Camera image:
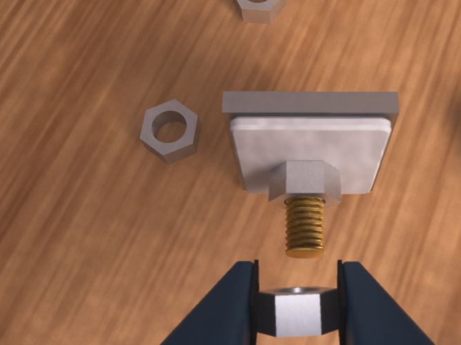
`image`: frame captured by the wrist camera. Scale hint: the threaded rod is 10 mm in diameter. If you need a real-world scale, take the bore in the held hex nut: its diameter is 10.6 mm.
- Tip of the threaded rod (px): (304, 254)
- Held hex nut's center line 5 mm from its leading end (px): (298, 313)
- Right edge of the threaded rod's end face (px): (324, 255)
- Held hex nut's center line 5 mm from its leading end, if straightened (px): (297, 313)
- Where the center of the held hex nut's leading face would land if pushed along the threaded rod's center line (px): (297, 243)
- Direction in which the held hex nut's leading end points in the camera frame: [-0.04, -0.98, 0.20]
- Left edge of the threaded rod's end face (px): (285, 254)
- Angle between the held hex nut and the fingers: 60°
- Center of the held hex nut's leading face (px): (297, 290)

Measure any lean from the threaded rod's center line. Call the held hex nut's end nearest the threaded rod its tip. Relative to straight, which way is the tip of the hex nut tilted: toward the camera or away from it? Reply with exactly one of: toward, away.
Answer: toward

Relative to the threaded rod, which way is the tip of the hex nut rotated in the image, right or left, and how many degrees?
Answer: Left, 2 degrees
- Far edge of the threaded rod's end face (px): (304, 258)
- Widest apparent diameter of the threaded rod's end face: 39 px
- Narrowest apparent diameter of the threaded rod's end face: 8 px

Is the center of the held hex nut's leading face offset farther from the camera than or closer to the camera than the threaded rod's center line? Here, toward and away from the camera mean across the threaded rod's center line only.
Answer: Closer

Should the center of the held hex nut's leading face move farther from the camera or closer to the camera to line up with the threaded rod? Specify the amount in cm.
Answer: Farther, 1.27 cm
